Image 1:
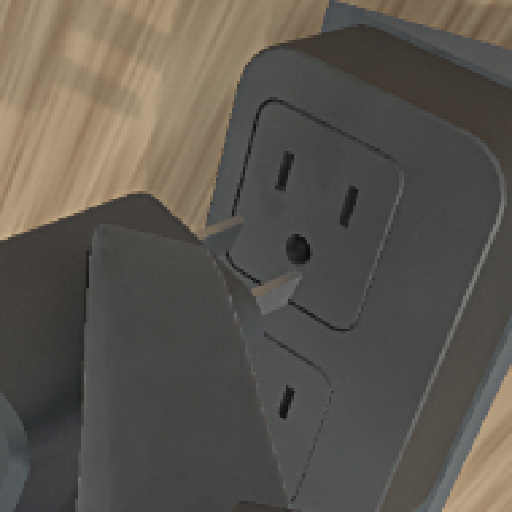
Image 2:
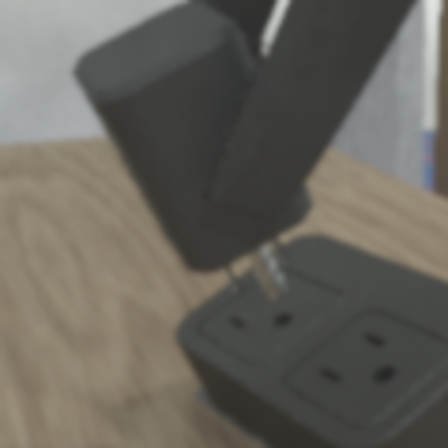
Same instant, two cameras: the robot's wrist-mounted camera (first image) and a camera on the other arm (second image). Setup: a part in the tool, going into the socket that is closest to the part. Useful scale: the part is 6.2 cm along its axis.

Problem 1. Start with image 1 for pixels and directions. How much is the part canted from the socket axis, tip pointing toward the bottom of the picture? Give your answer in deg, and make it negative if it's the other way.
0
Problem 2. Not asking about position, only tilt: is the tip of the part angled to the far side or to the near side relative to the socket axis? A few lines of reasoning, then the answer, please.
Tip at (251, 282)
30 mm back along its center line: (113, 347)
If it were straight, that would be at (118, 343)
The difference has a component of 6.1 px to the far side
At about 4.57 px/mm, that's 6.1 / 4.57 = 1.3 mm
Its rear end leans asin(1.3 / 30) = 2° that way, so its tip points to the near side
Answer: Near side
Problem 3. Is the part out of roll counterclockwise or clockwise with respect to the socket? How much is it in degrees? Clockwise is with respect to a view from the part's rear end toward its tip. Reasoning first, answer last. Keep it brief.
Across its tip, its midline runs from (221, 252) to (282, 312)
Matched to the socket, that would run from (218, 261) to (285, 304)
So it's rolled about 14° clockwise
Answer: 14 deg clockwise
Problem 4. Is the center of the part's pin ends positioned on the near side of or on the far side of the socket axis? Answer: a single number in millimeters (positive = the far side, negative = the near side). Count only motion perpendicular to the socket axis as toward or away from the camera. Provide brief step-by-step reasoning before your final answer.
Image 1: tip at (251, 282), socket at (307, 218)
Image 2: tip at (268, 283), socket at (268, 313)
Let g be the gap along the axis, d the offset away from image 1's camera, and s the offset downward in image 1
s ≈ 5.7 mm
In image 1 it looks 11.5 mm out along the axis: 0.63 g + 0.78 d - 0.02 s = 11.5
In image 2 it looks 6.2 mm out along the axis: 0.85 g - 0.48 d - 0.2 s = 6.2
Solving: g = 11.7 mm, d = 5.4 mm
Answer: 5.4
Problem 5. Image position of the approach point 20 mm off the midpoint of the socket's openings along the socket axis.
(227, 252)
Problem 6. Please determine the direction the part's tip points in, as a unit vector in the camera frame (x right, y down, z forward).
[0.71, -0.40, 0.58]
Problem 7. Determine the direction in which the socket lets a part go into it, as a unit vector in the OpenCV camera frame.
[0.69, -0.38, 0.62]
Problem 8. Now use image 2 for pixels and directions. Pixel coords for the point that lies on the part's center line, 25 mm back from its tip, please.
(224, 195)
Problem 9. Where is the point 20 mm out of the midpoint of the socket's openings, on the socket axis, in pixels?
(235, 247)
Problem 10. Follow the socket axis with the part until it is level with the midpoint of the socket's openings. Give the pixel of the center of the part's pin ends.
(287, 322)
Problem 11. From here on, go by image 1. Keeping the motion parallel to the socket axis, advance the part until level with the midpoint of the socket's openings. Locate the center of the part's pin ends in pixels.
(296, 261)
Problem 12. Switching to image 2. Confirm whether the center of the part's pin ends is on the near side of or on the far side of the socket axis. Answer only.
Near side
